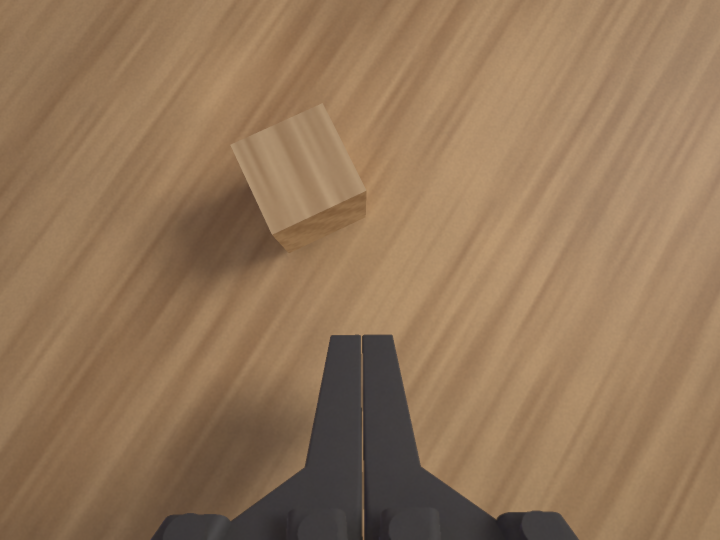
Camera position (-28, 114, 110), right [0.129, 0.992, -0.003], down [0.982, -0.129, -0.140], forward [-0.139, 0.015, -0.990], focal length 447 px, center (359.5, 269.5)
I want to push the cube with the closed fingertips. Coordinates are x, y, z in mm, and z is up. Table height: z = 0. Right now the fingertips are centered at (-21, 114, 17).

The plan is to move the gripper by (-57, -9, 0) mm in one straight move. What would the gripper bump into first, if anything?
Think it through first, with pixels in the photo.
Path of the gripper's tip: (361, 369) to (289, 114)
Height above the table: 17 mm to 17 mm
After 25 mm, a finger hits the cube at (297, 222).
Answer: The cube
